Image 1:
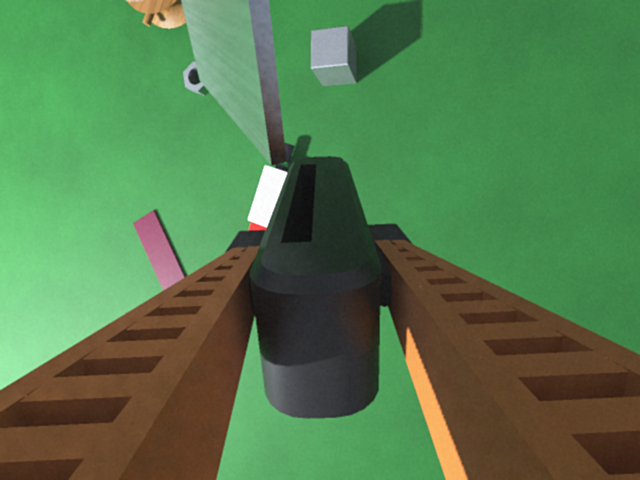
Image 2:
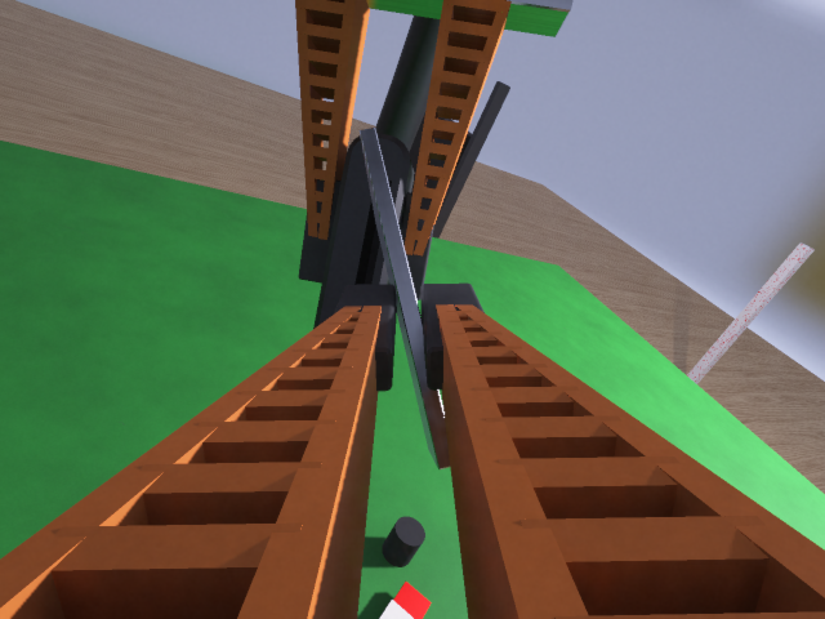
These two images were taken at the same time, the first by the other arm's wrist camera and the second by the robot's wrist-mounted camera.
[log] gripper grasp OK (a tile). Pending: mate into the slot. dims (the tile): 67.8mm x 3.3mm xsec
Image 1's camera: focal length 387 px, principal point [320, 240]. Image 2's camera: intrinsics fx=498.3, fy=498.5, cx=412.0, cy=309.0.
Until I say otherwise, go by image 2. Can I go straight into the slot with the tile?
No. Swing the tile's rear end 3° left and 16° toward the bottom of the picture, pivoting on its leading end. Turn it 25° clockwise, as seen from its rear end. Shift the tile 16 mm left and 13 mm toward the top of the picture. Then guide it straight in.
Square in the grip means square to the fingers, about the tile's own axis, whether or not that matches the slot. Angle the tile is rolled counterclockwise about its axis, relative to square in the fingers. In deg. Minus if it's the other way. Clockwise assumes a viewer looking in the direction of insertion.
12
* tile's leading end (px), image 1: [233, 112]
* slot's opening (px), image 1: [304, 190]
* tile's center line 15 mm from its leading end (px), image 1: [221, 51]
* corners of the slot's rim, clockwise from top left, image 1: [300, 164], [316, 163], [311, 241], [280, 243]
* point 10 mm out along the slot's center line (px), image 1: [301, 151]
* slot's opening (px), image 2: [363, 284]
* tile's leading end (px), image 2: [406, 330]
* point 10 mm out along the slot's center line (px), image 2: [358, 285]
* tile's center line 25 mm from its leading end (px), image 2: [405, 314]
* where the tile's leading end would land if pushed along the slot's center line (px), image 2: [410, 324]
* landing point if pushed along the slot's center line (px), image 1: [242, 184]
